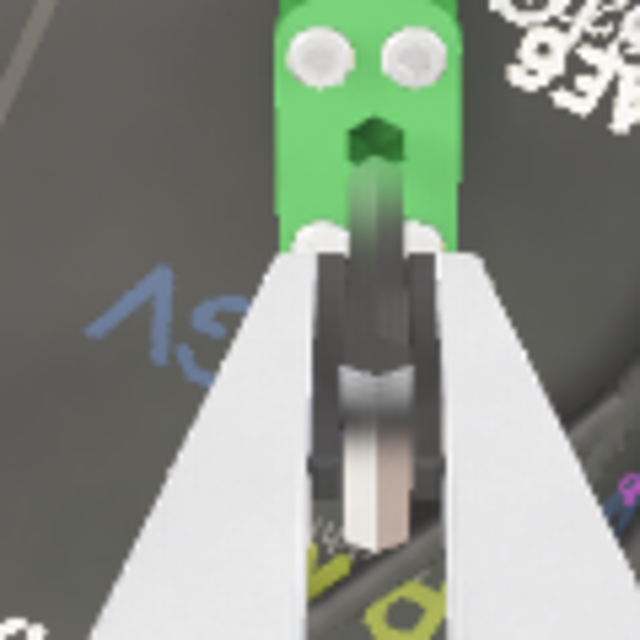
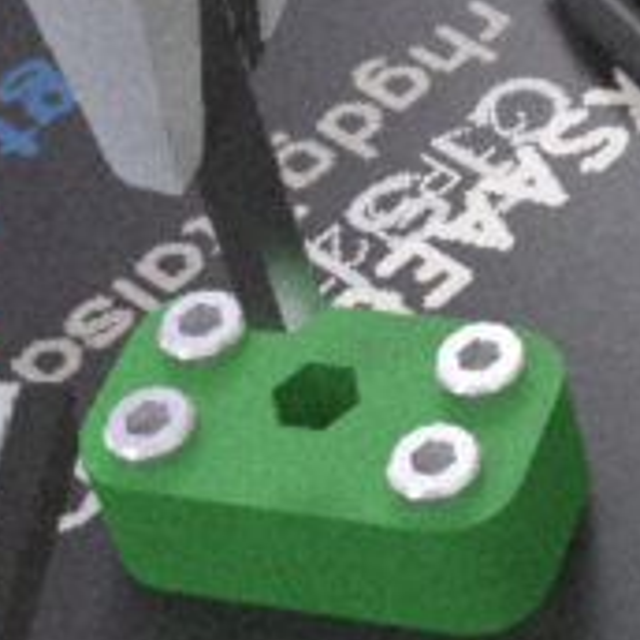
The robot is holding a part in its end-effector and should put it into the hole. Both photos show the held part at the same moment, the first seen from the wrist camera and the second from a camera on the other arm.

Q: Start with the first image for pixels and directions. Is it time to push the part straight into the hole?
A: Yes. It's lined up and straight, so push it straight in.
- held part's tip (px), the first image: (375, 182)
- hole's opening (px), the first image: (375, 145)
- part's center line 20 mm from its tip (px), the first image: (376, 287)
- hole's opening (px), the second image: (315, 396)
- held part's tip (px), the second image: (283, 307)
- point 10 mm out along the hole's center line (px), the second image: (280, 291)
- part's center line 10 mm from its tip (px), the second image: (246, 196)
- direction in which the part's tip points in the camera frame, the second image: [0.13, 0.71, 0.69]
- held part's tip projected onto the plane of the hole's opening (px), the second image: (313, 395)
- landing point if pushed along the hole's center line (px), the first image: (375, 144)

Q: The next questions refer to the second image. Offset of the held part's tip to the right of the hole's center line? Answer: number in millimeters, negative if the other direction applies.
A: 0
